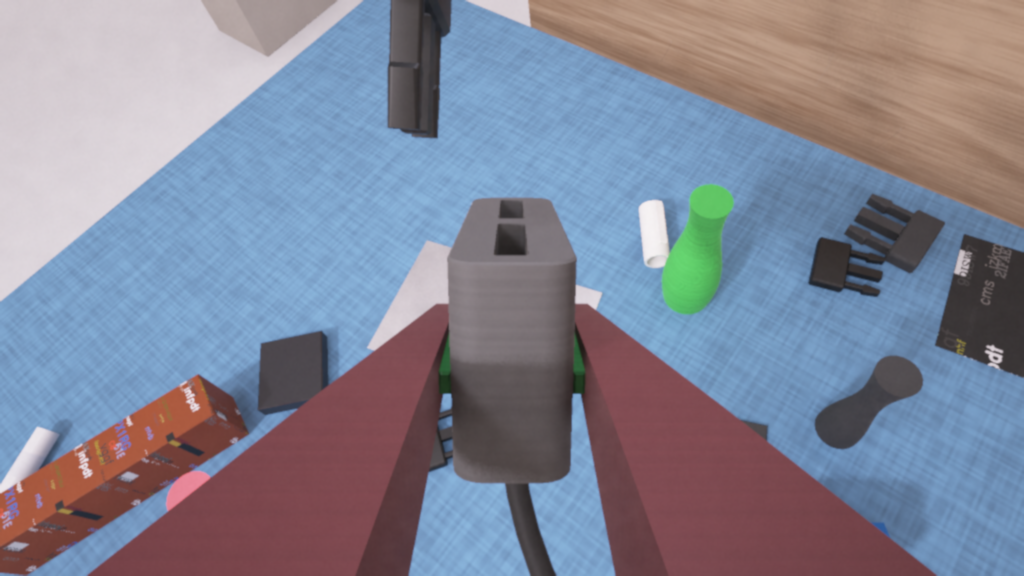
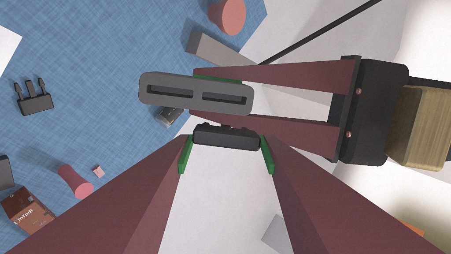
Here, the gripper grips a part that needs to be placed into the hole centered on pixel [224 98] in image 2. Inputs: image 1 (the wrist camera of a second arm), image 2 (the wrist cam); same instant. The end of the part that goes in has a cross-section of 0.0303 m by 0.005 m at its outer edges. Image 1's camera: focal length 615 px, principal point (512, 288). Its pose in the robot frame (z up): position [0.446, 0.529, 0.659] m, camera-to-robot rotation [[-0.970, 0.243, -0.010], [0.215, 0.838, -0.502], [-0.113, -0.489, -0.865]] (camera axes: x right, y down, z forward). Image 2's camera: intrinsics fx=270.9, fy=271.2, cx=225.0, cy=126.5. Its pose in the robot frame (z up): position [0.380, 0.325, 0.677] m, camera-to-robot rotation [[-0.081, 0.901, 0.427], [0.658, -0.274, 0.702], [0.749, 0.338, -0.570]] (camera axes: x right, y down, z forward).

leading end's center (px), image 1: (415, 133)
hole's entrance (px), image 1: (511, 237)
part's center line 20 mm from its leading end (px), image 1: (419, 15)
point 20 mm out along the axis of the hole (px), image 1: (511, 128)
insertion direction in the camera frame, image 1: [0.00, 0.96, 0.27]
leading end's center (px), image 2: (224, 128)
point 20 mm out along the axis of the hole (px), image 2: (227, 101)
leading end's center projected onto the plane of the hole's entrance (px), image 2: (222, 122)
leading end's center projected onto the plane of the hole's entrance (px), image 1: (419, 238)
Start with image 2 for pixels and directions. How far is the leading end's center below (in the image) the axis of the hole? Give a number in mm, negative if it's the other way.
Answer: 17
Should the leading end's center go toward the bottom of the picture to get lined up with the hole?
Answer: no
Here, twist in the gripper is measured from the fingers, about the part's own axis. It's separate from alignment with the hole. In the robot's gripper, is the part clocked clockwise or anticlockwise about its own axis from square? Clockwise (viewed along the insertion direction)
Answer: clockwise
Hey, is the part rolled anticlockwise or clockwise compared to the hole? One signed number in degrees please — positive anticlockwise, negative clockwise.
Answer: 0
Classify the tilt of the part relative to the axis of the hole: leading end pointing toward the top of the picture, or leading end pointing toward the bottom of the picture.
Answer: down
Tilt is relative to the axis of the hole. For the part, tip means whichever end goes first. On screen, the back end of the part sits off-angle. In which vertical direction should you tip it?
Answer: Down
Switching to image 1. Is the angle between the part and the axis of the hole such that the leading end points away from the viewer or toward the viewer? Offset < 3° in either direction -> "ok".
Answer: toward
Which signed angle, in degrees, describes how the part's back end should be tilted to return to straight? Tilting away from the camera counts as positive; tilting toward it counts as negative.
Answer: -5°
